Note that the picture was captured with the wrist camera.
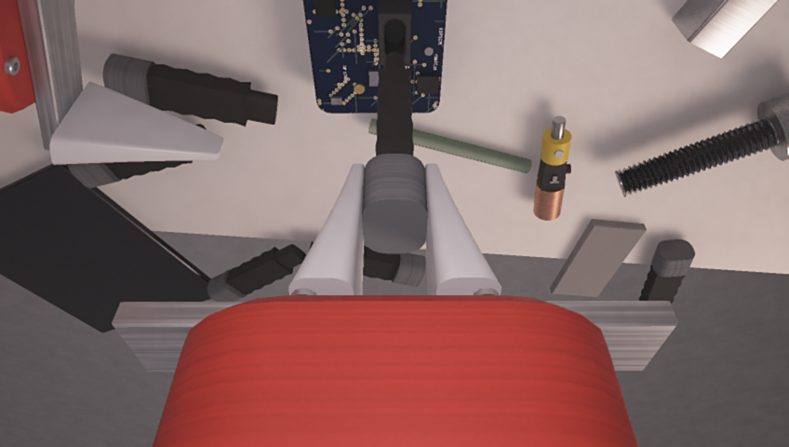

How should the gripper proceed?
It's lined up and straight, so slide it straight in.
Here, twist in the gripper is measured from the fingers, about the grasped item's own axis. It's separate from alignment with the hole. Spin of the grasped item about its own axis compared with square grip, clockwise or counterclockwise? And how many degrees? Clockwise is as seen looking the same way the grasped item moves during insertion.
0 degrees
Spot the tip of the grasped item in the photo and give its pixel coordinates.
[394, 71]
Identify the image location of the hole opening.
[394, 40]
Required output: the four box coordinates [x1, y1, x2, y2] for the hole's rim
[384, 20, 404, 60]
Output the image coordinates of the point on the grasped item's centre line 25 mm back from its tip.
[394, 113]
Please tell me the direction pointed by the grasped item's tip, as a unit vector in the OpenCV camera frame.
[0.00, -0.74, 0.67]
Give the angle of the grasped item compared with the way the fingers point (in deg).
0
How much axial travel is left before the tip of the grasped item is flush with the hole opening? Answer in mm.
22.0 mm
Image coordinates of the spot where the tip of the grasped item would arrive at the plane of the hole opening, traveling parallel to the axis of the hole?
[394, 40]
